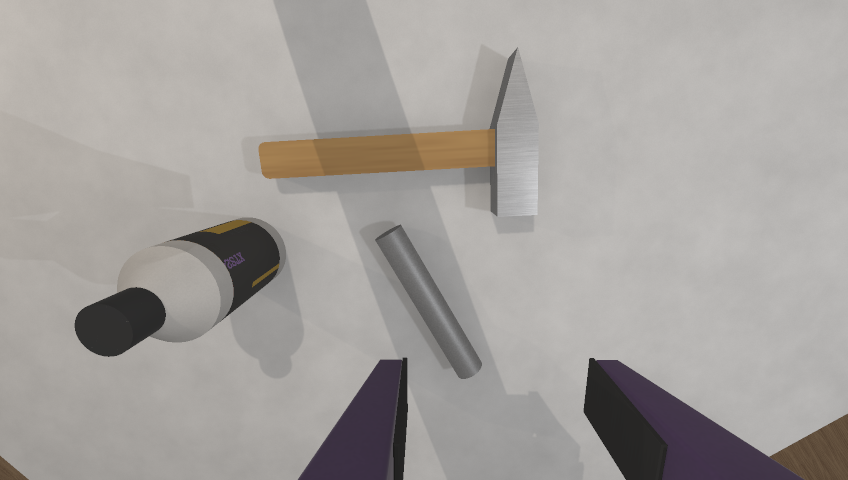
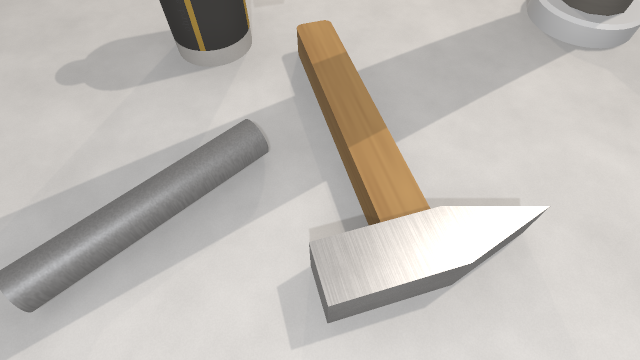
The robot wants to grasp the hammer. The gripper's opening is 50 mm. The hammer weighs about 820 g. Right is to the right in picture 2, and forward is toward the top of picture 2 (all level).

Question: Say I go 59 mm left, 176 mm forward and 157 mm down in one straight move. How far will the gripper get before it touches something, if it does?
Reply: About 163 mm
